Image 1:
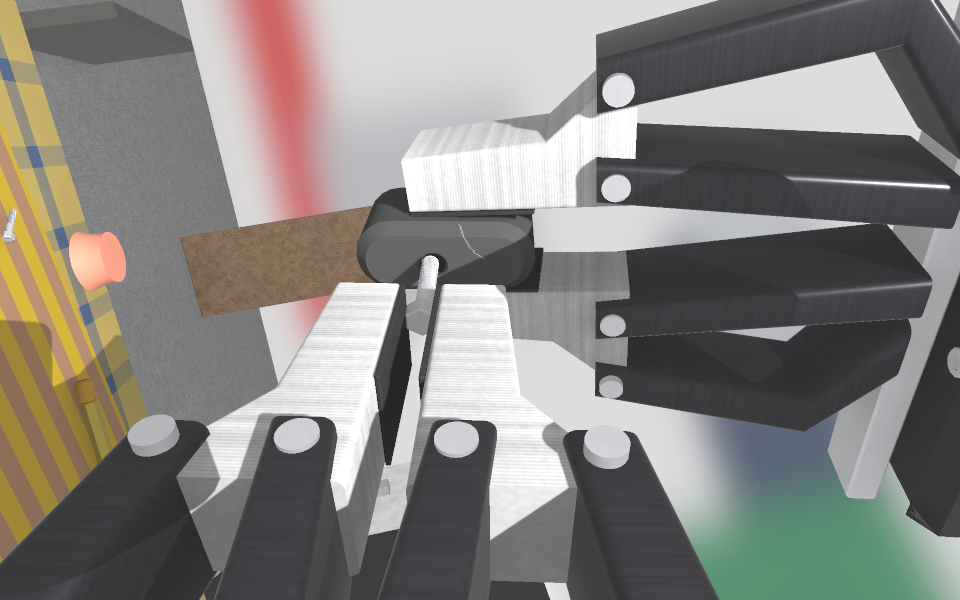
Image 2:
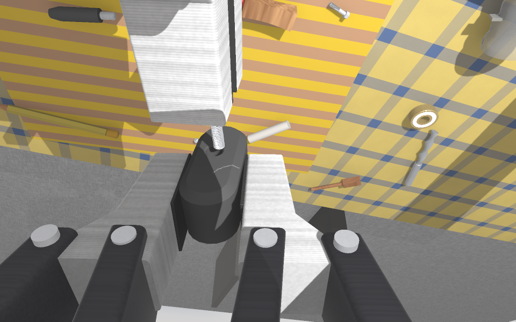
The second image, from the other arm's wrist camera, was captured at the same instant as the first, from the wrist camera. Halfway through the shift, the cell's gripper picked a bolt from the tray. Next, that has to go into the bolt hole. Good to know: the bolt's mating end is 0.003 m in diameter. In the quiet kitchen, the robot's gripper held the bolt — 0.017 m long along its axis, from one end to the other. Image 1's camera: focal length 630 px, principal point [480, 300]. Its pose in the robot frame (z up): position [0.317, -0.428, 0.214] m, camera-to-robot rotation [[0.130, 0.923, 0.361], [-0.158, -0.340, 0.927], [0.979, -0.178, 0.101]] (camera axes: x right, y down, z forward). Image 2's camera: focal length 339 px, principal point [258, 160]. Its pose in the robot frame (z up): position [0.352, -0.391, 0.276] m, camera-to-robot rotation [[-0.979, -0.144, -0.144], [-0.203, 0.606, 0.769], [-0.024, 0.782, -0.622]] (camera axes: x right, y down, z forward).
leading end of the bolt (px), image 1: [430, 262]
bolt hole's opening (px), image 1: [432, 266]
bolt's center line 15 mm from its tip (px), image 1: [422, 314]
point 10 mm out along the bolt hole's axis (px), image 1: [426, 297]
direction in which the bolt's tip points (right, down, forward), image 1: [0.02, -0.59, 0.81]
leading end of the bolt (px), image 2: [219, 146]
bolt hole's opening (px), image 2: [213, 150]
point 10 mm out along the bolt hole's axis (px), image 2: [210, 117]
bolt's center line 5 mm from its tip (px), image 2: [216, 130]
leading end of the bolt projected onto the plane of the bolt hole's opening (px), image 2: [219, 150]
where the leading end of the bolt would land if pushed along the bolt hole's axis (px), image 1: [431, 258]

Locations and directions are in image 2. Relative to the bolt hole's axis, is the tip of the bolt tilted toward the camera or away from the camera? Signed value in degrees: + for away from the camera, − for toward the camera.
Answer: 0

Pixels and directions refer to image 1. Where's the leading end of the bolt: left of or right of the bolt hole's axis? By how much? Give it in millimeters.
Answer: left, 0.5 mm

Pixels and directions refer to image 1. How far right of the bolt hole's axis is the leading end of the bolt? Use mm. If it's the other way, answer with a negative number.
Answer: -0.5
